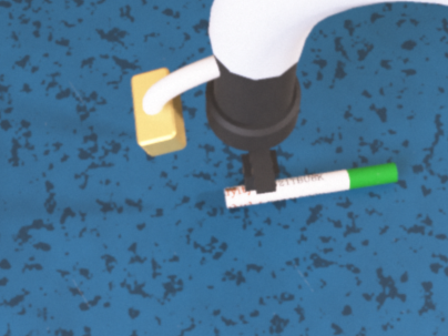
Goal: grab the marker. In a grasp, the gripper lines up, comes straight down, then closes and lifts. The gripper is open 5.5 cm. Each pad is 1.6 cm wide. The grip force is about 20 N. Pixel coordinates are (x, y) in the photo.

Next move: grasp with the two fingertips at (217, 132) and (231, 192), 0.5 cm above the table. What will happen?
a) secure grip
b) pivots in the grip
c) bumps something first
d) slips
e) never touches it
c
